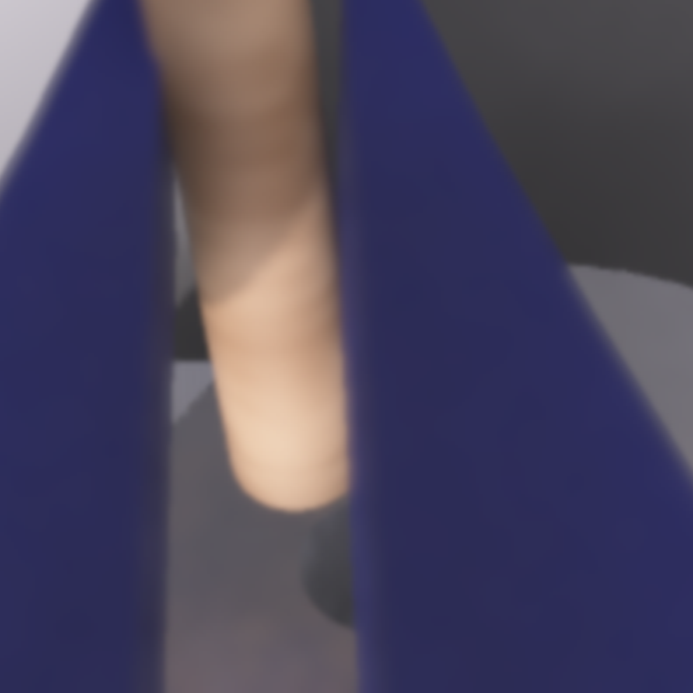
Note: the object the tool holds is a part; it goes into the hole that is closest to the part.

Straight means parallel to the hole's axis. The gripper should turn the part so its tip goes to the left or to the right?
So the tip goes to the left.
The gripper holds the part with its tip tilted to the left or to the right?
The tip is tilted to the right.
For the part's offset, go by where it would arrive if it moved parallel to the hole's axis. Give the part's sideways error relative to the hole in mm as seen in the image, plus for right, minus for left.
-4 mm
